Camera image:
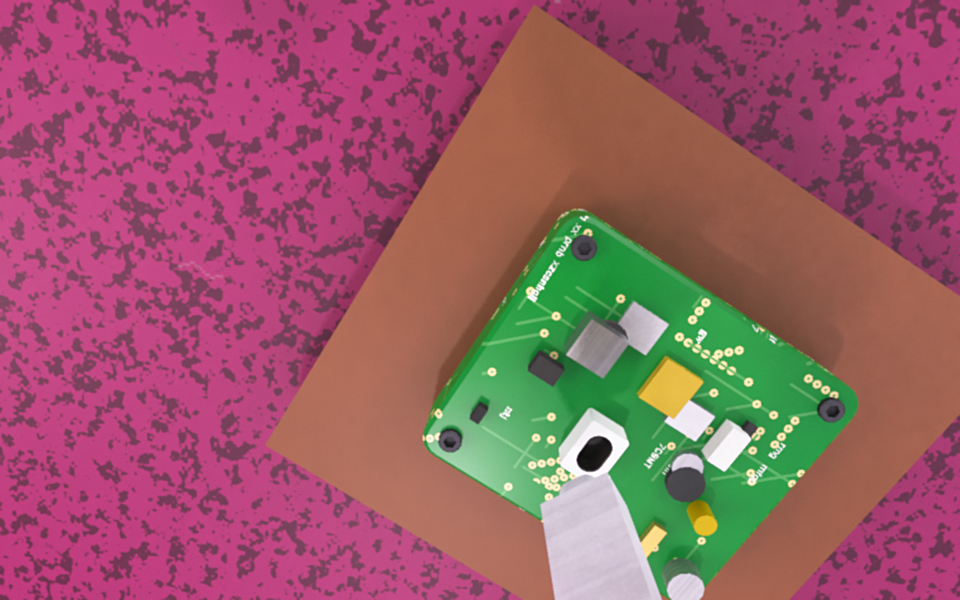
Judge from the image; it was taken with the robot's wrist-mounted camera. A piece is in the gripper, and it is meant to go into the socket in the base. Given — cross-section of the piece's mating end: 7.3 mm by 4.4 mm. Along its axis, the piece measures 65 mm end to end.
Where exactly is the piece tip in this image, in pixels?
(578, 488)

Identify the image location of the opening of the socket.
(594, 454)

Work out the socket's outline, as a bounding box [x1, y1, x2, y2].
[577, 436, 611, 471]

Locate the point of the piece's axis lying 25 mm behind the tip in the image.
(604, 584)

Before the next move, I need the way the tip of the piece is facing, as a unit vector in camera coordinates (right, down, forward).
[0.00, -0.27, 0.96]

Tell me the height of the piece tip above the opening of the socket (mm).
10 mm

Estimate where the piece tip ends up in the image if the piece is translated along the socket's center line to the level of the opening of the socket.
(574, 461)

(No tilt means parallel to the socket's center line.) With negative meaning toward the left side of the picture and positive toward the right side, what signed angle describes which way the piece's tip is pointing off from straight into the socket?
-3.0°

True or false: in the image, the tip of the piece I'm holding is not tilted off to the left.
False

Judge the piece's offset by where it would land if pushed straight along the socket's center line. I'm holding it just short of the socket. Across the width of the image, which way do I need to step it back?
To the right.

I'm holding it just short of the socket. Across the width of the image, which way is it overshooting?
To the left.

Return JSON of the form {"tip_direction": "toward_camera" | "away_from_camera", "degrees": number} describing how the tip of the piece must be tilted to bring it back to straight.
{"tip_direction": "away_from_camera", "degrees": 2.4}

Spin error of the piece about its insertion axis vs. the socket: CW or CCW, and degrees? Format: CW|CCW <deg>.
CW 28.0

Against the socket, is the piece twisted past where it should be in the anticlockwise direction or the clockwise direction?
clockwise

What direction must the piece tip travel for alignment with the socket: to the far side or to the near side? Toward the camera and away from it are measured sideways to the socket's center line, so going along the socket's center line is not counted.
near side

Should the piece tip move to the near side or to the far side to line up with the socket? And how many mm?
near side, 1 mm
